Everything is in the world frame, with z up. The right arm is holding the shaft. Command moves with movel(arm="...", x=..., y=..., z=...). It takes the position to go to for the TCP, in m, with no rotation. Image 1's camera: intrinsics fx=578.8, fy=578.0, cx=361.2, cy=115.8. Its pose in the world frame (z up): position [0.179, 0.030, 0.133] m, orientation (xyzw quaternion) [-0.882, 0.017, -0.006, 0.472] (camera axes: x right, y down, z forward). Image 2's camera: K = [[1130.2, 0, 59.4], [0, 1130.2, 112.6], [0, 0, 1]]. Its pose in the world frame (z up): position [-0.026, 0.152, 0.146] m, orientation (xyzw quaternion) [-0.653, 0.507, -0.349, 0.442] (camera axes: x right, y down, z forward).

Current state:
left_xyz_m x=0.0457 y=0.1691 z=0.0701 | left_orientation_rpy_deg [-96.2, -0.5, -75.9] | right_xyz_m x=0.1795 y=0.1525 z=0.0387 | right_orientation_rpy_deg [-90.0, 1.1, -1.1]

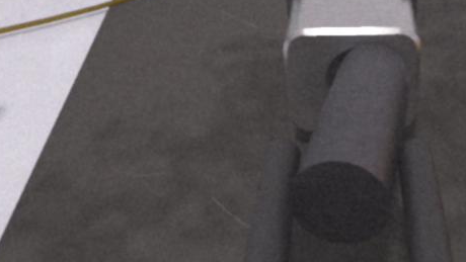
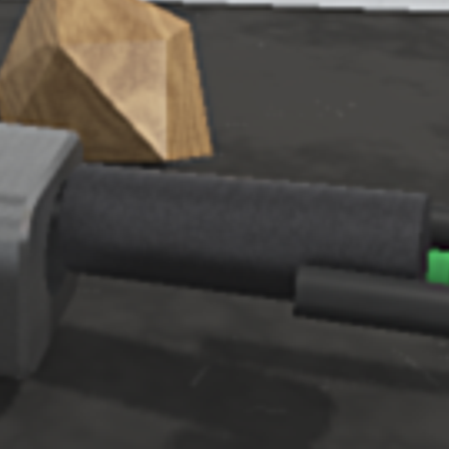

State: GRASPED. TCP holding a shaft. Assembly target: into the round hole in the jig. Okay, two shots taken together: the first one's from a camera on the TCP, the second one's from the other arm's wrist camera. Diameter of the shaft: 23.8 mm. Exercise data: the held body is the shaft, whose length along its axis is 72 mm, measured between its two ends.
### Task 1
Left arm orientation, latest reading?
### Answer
[-96.2, -0.5, -75.9]
